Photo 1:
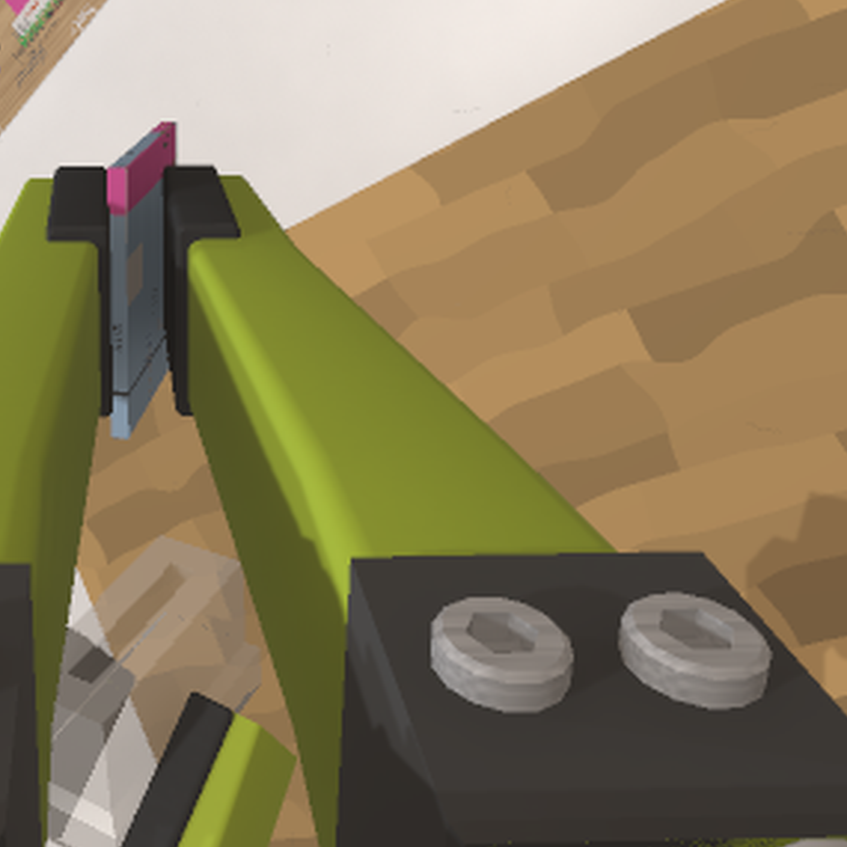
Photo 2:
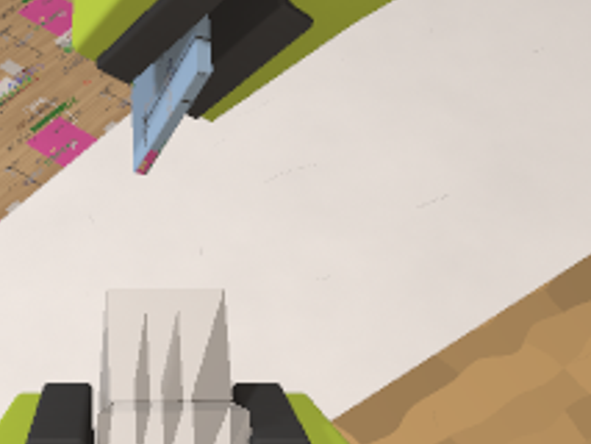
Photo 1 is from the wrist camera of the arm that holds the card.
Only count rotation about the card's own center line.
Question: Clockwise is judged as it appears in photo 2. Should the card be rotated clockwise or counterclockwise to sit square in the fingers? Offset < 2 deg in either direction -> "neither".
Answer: Clockwise
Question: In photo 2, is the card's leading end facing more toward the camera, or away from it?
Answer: Toward
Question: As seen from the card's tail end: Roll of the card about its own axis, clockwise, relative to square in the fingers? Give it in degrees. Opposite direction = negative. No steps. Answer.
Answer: 17
